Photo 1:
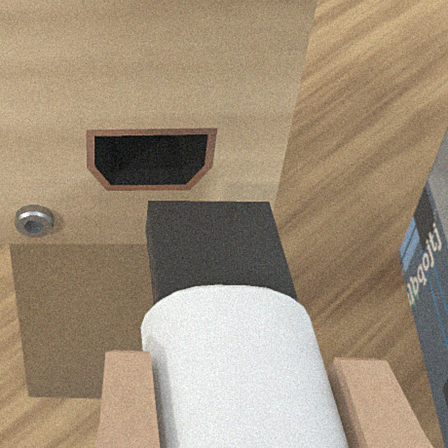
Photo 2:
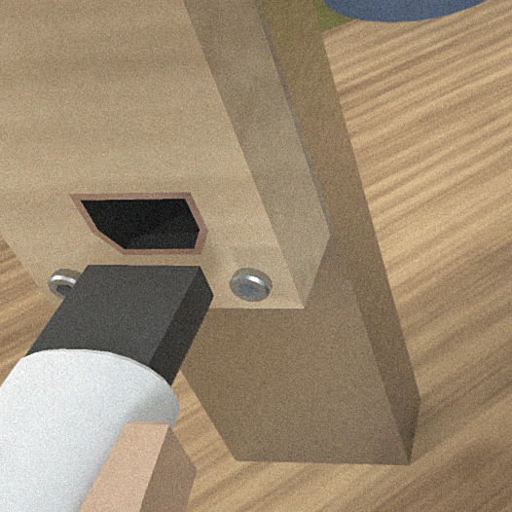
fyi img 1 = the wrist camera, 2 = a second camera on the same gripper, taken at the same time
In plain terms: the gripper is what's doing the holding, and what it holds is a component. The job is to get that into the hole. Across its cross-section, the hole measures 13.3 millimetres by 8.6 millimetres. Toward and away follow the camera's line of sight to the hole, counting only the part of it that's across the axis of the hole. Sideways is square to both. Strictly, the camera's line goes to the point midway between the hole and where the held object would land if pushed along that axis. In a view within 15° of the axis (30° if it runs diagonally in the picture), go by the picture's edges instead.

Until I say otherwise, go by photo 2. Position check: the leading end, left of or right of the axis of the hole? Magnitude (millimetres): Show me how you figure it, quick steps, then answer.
Leading end at (157, 288), hole at (146, 224)
Gap along the axis ≈ 9.0 mm
Pushed straight in, it lands at (190, 231)
Its miss has a component of 41.4 px right
Scale that way ≈ 8.61 px/mm
Offset = 41.4 / 8.61 = 4.8 mm
=> Right, 4.8 mm
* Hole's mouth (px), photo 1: (149, 160)
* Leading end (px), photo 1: (203, 224)
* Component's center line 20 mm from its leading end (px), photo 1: (236, 395)
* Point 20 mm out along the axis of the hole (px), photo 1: (167, 301)
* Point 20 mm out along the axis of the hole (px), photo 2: (55, 365)
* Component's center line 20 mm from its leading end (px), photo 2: (60, 459)
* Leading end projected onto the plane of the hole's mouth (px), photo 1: (192, 167)
